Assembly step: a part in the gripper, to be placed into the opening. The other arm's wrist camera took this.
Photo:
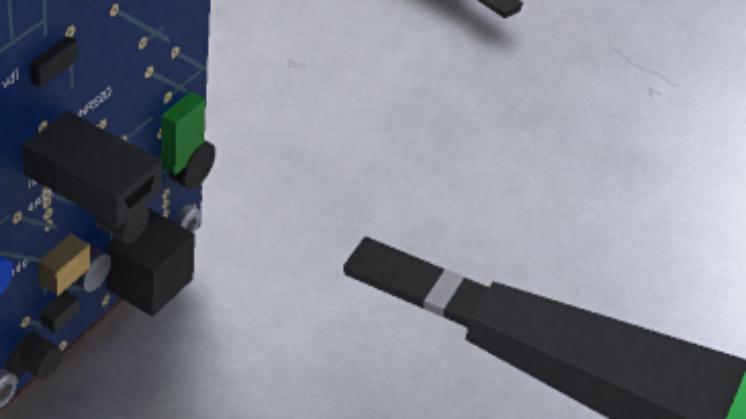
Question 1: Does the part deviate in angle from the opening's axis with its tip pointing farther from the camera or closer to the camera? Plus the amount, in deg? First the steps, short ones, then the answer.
If it were straight, the part would be seen about 72° from end-on
It's seen about 76° from end-on
Its rear end leans 76 - 72 = 4° farther from the camera, so its tip points closer to the camera
So: 4 degrees closer

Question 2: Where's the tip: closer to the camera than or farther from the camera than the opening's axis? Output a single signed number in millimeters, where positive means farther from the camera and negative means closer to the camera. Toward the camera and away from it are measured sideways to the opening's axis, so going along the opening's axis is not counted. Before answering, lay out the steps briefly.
Tip at [352, 256], opening at [139, 193]
Gap along the axis ≈ 30.0 mm
Pushed straight in, it lands at [139, 144]
Its miss has a component of 23.3 px closer to the camera
Scale that way ≈ 3.79 px/mm
Offset = 23.3 / 3.79 = 6.1 mm
So: -6.1

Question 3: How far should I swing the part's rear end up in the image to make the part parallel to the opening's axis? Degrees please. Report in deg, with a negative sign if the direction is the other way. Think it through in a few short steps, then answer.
Tip at [352, 256]
30 mm back along its center line: [623, 371]
If it were straight, that would be at [610, 392]
The difference has a component of 25.5 px up in the image
At about 9.98 px/mm, that's 25.5 / 9.98 = 2.6 mm
Its rear end leans asin(2.6 / 30) = 5° that way, so its tip points down in the image
So: -5
